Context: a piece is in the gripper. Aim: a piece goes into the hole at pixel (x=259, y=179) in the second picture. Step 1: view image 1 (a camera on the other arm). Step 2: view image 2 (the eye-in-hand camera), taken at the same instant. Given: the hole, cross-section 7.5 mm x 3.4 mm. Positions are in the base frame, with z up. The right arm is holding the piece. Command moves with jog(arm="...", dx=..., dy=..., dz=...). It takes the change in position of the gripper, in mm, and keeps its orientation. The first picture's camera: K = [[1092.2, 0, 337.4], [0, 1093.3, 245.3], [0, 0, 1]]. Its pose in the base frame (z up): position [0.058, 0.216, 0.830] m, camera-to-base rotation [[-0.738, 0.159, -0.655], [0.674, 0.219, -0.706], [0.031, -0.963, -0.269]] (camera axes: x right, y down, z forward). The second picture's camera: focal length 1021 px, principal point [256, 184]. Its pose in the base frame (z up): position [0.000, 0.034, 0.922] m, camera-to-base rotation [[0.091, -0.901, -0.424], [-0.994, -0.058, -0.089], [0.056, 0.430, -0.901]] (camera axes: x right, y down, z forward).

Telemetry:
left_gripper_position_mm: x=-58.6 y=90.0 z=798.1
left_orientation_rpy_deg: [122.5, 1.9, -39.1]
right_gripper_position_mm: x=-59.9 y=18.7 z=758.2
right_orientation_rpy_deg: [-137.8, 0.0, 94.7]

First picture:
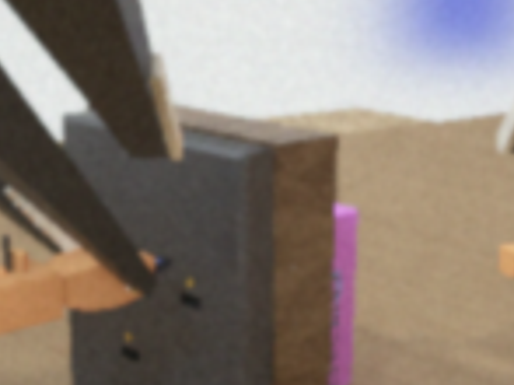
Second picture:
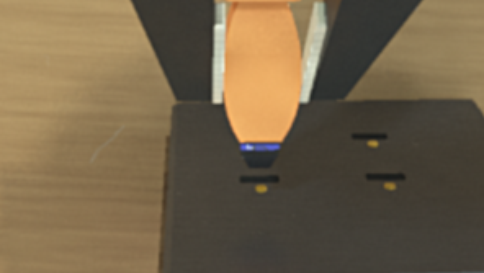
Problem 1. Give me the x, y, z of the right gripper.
x=-59.9 y=18.7 z=758.2

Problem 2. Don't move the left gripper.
jog(arm="left", dx=0.0, dy=0.0, dz=0.0)
